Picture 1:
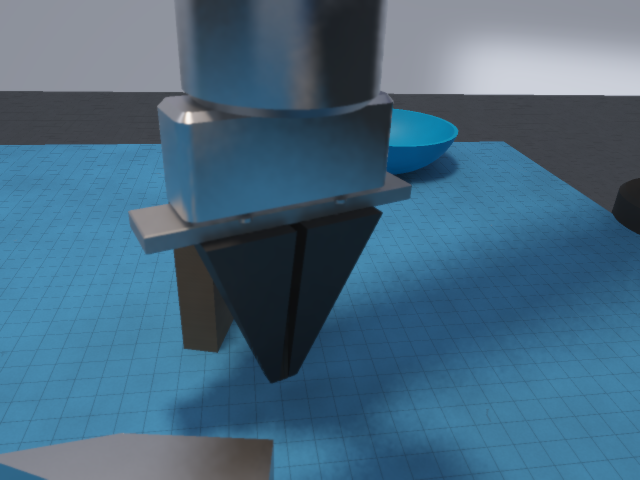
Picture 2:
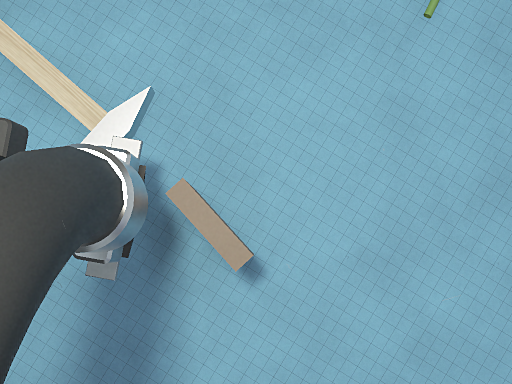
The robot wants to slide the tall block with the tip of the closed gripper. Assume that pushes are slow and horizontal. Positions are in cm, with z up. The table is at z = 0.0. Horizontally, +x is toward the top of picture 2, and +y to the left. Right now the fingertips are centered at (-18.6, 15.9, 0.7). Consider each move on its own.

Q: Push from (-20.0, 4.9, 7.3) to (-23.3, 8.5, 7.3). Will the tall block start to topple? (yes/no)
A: yes

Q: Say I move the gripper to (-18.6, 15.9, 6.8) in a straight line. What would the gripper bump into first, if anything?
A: Nothing

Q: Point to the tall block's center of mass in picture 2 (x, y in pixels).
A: (213, 226)

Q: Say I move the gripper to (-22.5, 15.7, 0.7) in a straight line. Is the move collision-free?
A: Yes.

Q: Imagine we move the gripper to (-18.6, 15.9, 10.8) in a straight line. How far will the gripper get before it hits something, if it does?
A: All the way
